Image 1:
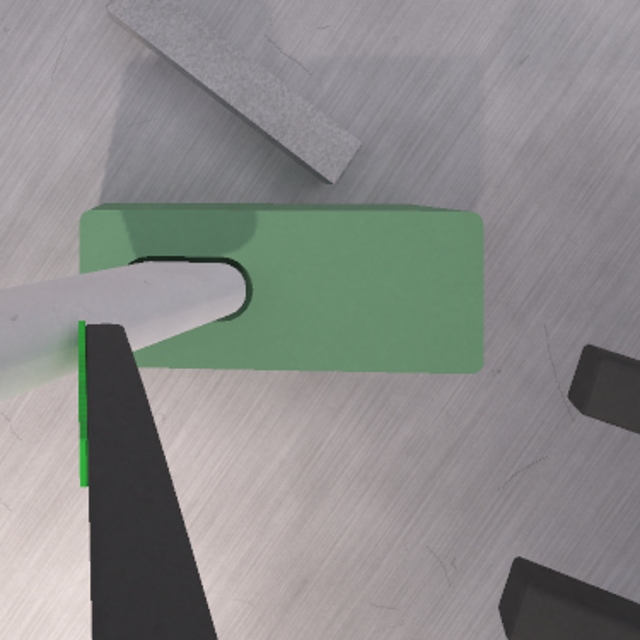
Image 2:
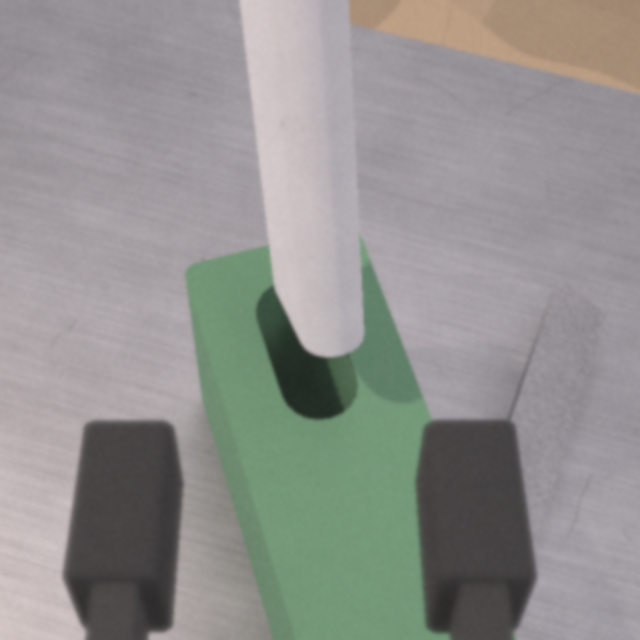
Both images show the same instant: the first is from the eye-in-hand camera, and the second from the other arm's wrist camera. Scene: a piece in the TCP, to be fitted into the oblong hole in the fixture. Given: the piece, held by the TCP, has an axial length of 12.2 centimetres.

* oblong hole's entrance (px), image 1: (184, 288)
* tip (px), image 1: (185, 288)
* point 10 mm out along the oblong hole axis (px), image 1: (185, 293)
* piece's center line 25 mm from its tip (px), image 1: (143, 299)
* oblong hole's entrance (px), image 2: (306, 347)
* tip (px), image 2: (317, 308)
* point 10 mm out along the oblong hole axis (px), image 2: (307, 324)
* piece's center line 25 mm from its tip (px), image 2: (308, 198)
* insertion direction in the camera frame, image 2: [-0.01, 0.39, 0.92]
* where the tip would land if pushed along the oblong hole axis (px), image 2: (314, 344)
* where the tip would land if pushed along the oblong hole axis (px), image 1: (184, 281)

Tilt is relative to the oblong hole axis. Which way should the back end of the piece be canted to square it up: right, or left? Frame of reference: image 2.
It should be canted right.

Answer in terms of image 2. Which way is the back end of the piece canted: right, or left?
It's canted left.

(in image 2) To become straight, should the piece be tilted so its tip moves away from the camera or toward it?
It should be tilted so its tip moves away from the camera.

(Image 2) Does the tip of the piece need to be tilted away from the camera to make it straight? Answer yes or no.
yes

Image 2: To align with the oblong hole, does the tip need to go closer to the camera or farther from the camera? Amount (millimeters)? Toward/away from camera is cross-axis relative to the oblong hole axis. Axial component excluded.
1 mm closer

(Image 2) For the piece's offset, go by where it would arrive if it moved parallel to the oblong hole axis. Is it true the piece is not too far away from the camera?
No

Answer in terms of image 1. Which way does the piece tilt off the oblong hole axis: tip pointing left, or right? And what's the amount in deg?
22° right

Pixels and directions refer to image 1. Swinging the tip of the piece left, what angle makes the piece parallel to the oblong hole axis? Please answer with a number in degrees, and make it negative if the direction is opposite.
22
